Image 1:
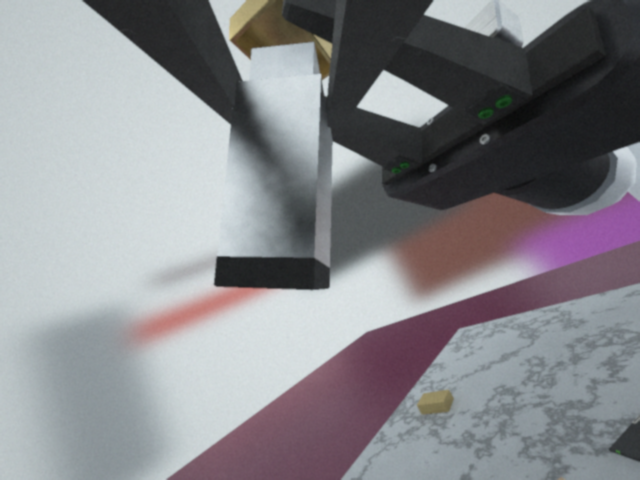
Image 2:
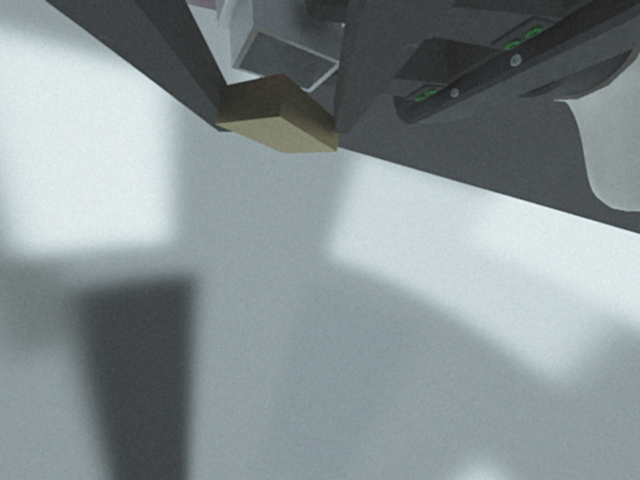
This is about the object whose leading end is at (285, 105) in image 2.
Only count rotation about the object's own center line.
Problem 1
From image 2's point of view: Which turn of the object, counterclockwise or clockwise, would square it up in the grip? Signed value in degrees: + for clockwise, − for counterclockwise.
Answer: 31

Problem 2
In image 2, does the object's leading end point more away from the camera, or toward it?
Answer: Away

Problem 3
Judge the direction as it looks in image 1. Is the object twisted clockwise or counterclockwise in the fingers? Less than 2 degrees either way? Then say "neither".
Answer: Clockwise

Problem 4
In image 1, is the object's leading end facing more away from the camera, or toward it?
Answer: Toward
